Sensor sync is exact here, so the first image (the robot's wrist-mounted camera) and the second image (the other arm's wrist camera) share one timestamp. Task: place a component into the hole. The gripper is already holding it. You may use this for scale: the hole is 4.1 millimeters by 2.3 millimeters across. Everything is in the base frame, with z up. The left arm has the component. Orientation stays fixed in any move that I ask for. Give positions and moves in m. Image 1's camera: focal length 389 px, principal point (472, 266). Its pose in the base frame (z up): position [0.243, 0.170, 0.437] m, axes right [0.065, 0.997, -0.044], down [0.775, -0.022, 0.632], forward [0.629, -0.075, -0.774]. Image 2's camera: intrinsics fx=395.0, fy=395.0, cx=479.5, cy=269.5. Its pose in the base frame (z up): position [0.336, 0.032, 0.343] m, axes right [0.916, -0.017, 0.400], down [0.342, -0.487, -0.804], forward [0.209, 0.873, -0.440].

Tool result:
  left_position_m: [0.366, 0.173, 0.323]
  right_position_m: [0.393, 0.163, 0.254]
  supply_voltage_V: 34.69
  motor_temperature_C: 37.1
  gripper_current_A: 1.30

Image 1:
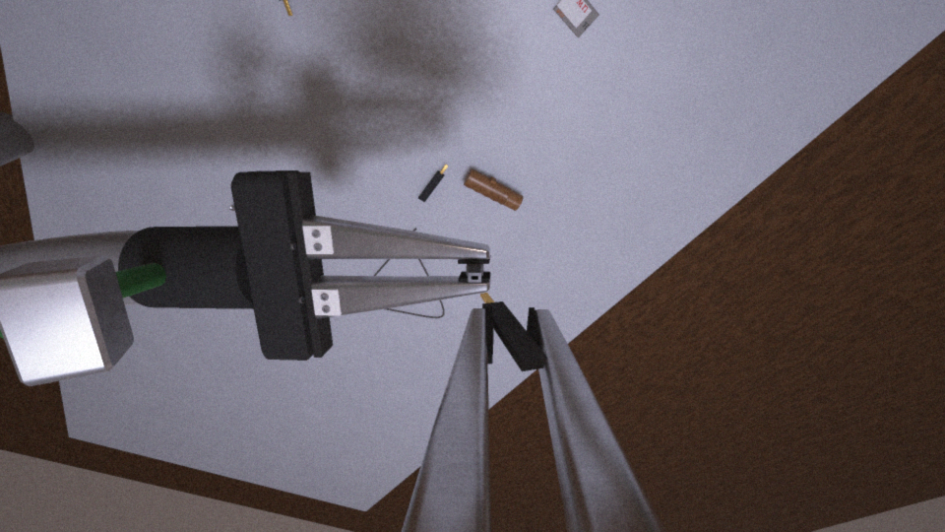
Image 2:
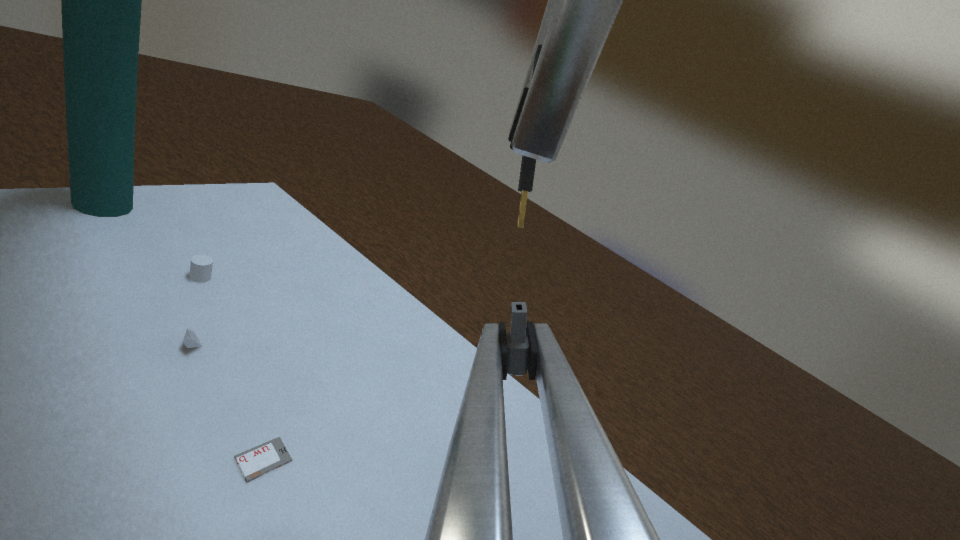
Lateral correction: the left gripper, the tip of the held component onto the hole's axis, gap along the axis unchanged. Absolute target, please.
[0.366, 0.168, 0.323]
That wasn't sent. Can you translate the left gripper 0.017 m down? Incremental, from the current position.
[0.000, 0.000, -0.017]
